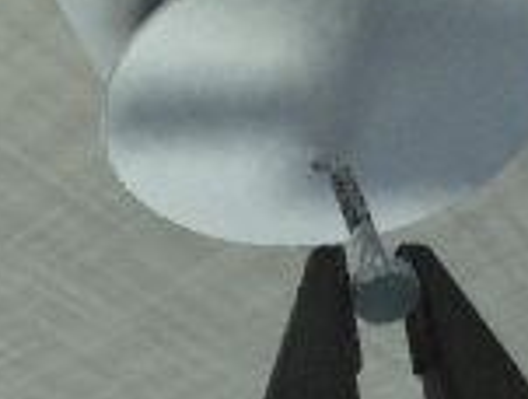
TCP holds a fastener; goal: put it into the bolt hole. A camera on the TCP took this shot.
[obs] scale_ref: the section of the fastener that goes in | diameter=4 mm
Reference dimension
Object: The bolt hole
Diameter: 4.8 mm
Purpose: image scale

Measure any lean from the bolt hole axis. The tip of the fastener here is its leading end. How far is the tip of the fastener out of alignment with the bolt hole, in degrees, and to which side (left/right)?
5 degrees, left
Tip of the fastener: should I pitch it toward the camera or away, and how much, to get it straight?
Toward, 19°
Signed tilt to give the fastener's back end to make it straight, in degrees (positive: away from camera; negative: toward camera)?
+19°
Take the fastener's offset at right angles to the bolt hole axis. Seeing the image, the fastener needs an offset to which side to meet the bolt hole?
The left
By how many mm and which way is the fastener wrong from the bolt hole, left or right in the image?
2.0 mm right
